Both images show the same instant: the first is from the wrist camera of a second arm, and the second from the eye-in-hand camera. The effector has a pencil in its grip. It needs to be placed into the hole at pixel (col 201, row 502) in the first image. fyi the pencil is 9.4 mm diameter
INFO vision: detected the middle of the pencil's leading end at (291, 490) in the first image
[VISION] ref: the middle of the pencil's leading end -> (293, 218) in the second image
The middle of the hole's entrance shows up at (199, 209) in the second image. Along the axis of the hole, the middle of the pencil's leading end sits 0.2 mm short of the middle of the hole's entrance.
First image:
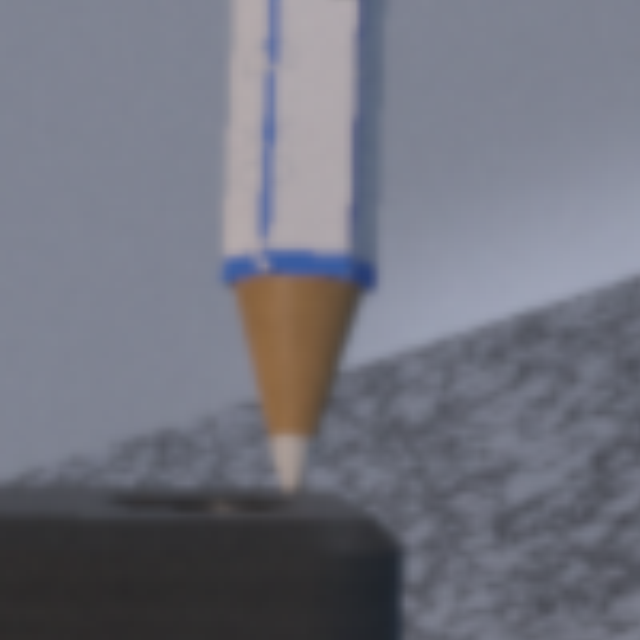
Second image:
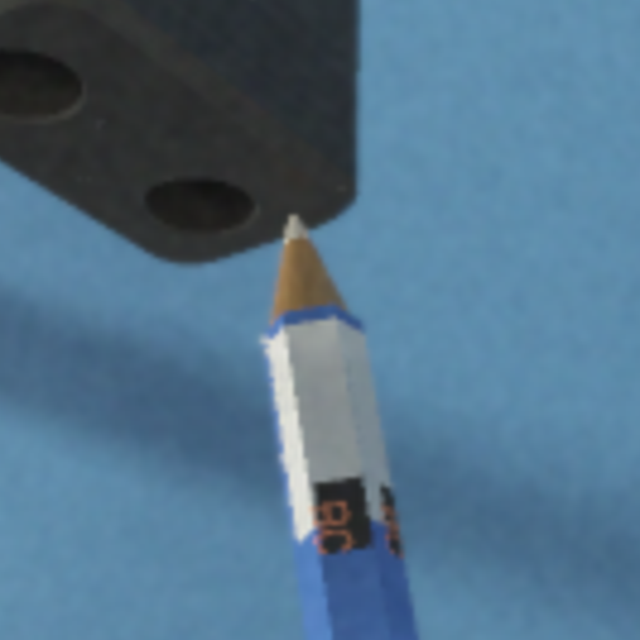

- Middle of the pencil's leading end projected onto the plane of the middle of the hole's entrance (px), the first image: (290, 494)
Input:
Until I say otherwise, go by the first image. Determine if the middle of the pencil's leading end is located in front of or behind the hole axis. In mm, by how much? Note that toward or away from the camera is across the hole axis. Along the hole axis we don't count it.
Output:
Behind, 7.3 mm
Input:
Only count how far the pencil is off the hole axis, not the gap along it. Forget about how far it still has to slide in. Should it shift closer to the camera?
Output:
Yes
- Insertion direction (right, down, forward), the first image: [-0.01, 1.00, 0.01]
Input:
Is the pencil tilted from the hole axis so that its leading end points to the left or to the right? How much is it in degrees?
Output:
Left, 2°
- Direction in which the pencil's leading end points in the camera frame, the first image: [-0.06, 0.99, -0.16]
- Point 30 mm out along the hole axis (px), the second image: (184, 502)
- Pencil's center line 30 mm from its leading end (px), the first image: (309, 9)
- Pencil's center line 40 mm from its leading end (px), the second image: (356, 604)
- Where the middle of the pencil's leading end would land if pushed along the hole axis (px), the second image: (293, 216)
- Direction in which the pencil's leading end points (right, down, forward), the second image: [-0.16, -0.88, 0.44]
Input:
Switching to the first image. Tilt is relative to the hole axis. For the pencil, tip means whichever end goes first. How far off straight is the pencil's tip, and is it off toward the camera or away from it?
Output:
10°, toward the camera
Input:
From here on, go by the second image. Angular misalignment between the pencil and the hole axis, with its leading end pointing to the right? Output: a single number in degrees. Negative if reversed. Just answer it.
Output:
-9
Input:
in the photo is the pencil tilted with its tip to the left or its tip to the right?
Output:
left
